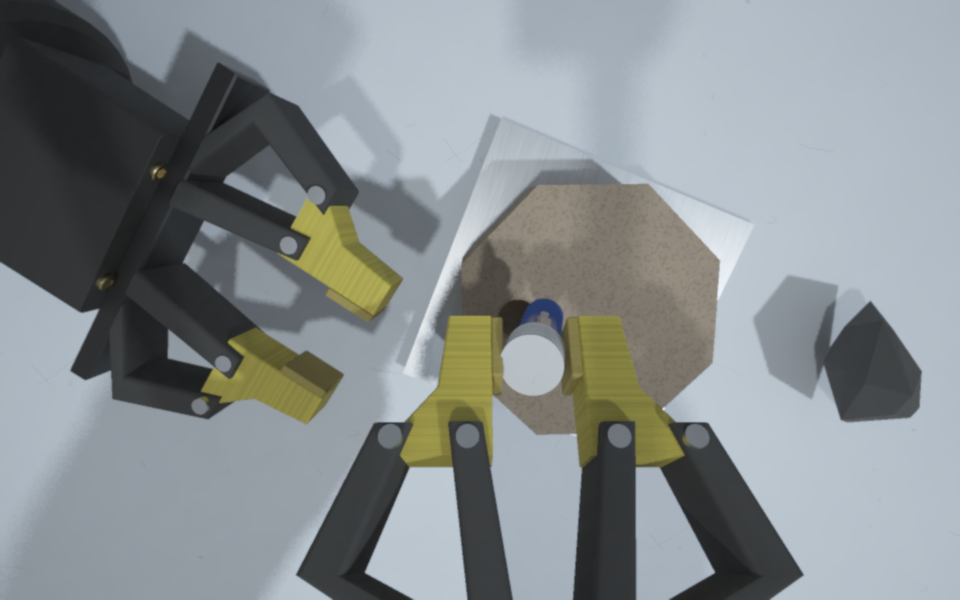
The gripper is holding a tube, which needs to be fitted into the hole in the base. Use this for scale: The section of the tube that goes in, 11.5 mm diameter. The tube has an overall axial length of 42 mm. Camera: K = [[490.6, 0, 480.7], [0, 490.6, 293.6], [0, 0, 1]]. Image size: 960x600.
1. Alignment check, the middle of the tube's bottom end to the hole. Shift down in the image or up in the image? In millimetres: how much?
Down, 6.4 mm

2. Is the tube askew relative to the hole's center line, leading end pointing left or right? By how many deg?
Right, 12 deg

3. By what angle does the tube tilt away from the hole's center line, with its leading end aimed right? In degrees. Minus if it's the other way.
12

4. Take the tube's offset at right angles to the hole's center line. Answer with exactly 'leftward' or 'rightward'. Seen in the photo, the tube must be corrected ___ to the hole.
leftward

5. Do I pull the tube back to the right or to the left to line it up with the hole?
left

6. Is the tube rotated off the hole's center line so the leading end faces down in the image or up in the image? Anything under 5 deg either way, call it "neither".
neither
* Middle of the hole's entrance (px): [518, 319]
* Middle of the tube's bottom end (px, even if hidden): [544, 316]
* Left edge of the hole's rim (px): [498, 319]
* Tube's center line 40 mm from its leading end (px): [532, 362]
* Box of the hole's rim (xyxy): [498, 299, 537, 338]
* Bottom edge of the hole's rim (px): [517, 338]
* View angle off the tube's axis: 15 deg
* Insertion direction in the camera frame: [-0.02, -0.18, 0.98]
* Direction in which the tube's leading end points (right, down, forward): [0.19, -0.21, 0.96]
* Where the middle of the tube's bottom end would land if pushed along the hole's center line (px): [534, 301]
